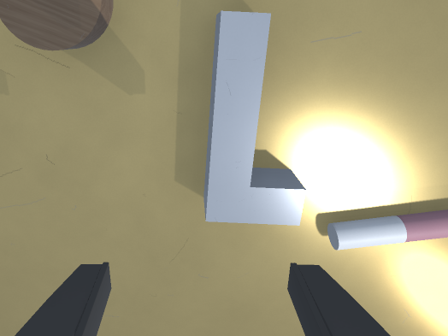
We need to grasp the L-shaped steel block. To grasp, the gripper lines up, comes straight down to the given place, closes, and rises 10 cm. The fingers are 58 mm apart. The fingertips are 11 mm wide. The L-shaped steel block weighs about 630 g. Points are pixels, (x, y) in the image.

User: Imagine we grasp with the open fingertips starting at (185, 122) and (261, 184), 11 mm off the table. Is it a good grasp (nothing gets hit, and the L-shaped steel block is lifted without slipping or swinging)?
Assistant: No.
